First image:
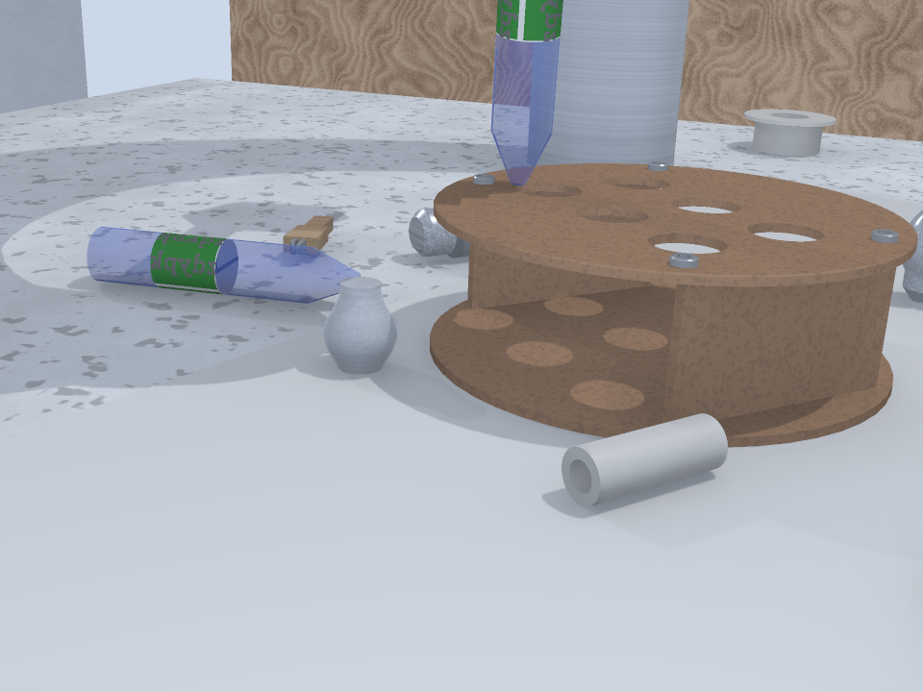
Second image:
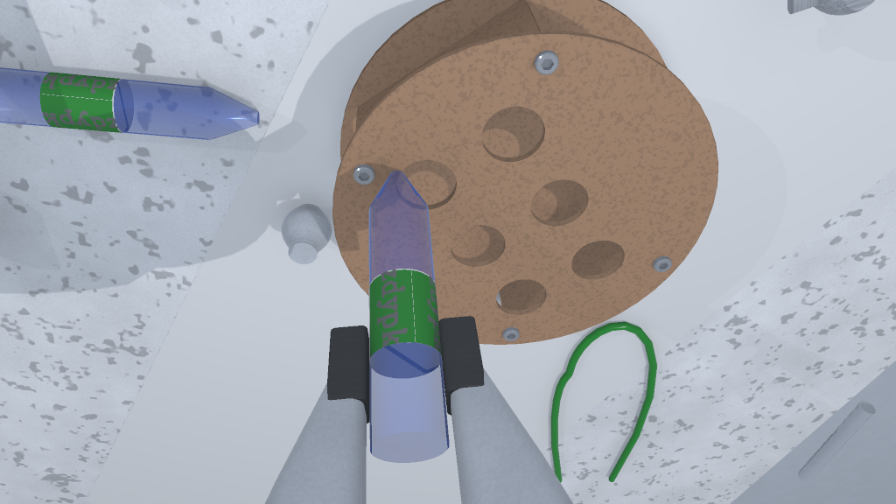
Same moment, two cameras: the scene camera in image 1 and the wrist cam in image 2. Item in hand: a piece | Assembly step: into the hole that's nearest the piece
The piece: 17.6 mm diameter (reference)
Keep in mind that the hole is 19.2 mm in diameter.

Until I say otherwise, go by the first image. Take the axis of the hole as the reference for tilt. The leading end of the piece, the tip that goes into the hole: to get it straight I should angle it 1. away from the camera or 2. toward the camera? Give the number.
2
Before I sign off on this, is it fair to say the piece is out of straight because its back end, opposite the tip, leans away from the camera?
No
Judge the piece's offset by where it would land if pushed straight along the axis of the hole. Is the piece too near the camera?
No
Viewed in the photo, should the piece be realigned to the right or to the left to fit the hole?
Right
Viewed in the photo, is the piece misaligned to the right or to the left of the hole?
Left
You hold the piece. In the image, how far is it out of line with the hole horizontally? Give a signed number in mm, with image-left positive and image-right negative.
+9.0 mm
